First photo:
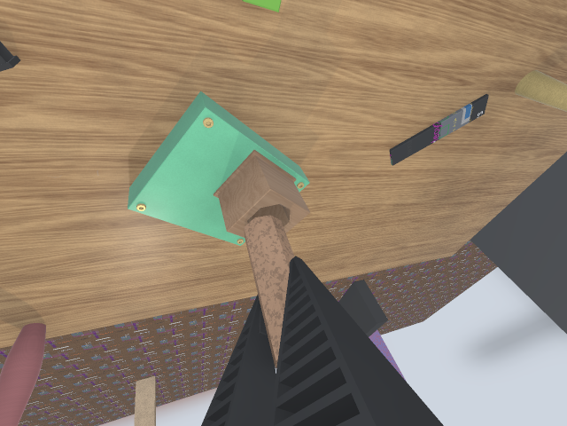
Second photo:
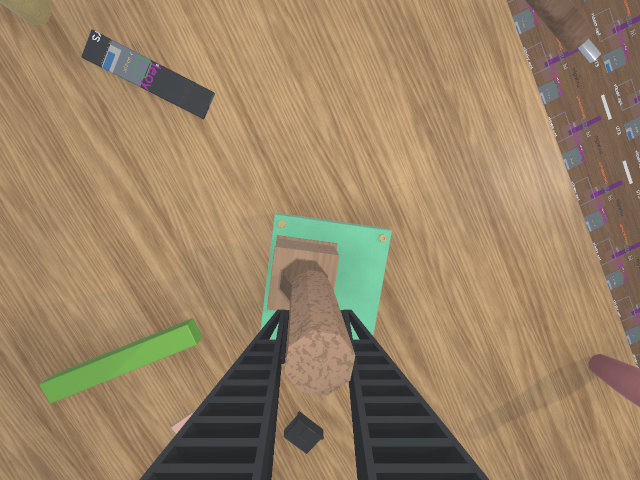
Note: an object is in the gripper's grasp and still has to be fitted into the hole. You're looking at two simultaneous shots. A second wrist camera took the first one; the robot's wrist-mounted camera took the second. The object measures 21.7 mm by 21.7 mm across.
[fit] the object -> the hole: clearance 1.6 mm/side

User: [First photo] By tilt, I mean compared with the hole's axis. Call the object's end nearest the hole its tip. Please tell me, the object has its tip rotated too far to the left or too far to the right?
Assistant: Too far to the right.
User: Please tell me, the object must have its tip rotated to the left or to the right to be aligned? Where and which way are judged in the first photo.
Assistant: To the left.
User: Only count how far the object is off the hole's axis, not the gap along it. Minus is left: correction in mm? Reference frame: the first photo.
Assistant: 5.6 mm
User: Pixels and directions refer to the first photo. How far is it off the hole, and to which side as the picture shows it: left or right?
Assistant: 5.6 mm to the left
